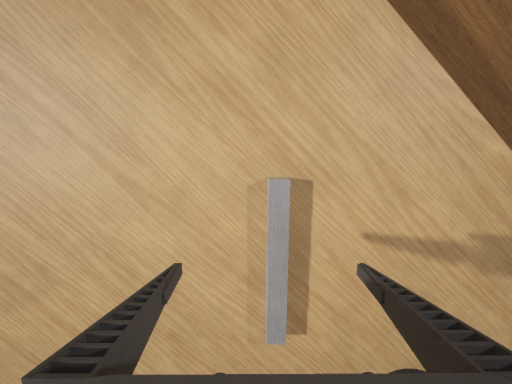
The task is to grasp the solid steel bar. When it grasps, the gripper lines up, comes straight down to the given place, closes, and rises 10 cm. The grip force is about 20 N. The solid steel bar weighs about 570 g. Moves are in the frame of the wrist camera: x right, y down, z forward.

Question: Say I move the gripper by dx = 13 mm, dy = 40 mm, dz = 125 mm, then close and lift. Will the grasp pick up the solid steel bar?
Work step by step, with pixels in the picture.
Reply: Open fingertips: (229, 272) and (323, 272)
Their height above the table: 11 mm
Way in: clear.
The fingers overlap it by 11 mm from their tips.
Width at the pads: 19 mm
Once gripped, the pads press on it head-on.
Weight: about 570 g
Center of mass: (276, 262), 12 mm horizontally from the middle of where it's gripped
The pads can hold that.
Answer: Yes.
